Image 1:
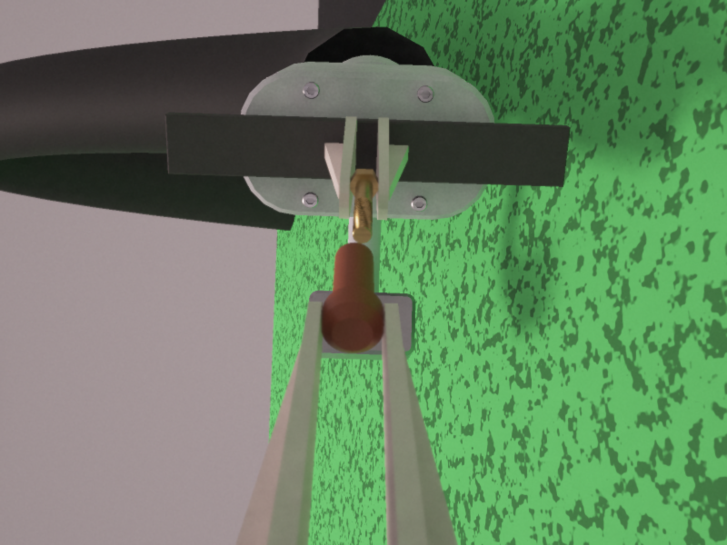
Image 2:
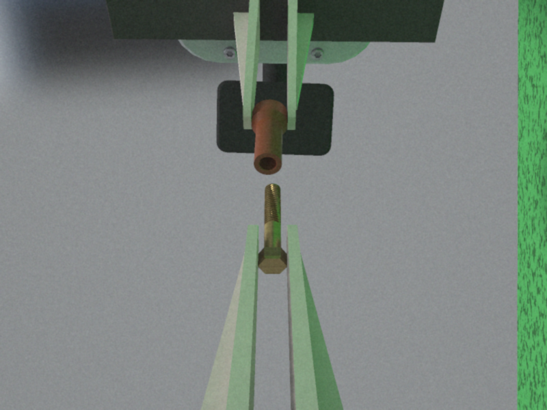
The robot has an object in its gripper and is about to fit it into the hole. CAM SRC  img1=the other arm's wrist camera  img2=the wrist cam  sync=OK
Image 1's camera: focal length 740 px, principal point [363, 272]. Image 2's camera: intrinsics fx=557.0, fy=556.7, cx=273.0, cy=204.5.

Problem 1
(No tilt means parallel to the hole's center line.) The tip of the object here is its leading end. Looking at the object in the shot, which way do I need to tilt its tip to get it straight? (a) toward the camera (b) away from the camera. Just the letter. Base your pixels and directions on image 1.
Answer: a

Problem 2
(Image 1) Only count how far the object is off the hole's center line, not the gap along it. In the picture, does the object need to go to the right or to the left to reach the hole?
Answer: It needs to go to the left.

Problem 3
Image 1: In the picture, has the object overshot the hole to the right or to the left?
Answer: It has overshot to the right.

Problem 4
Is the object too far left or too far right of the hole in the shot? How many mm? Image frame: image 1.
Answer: Right, 1.4 mm
